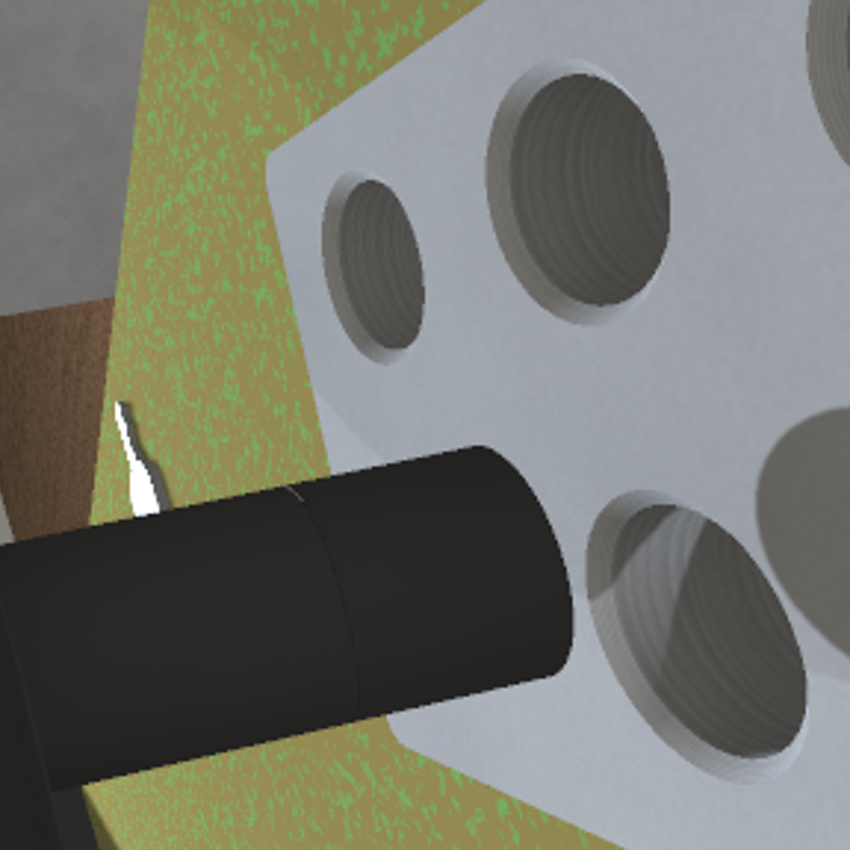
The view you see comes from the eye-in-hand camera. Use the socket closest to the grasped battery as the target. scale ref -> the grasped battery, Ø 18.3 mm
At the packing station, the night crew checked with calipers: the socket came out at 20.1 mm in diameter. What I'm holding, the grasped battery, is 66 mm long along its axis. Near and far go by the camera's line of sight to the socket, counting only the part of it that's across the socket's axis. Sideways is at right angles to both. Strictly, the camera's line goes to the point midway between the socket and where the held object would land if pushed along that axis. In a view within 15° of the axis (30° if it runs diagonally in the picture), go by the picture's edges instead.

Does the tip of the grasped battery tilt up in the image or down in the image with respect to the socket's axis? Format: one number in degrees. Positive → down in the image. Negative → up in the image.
1
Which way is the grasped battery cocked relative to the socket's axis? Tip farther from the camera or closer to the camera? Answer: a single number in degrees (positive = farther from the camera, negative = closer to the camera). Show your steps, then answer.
If it were straight, the grasped battery would be seen about 59° from end-on
It's seen about 66° from end-on
Its rear end leans 66 - 59 = 7° farther from the camera, so its tip points closer to the camera
So: -7
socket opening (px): (683, 632)
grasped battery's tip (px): (511, 557)
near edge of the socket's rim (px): (771, 616)
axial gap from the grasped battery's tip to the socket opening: 13.1 mm
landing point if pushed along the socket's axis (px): (650, 524)
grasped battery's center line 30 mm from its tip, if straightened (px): (158, 642)
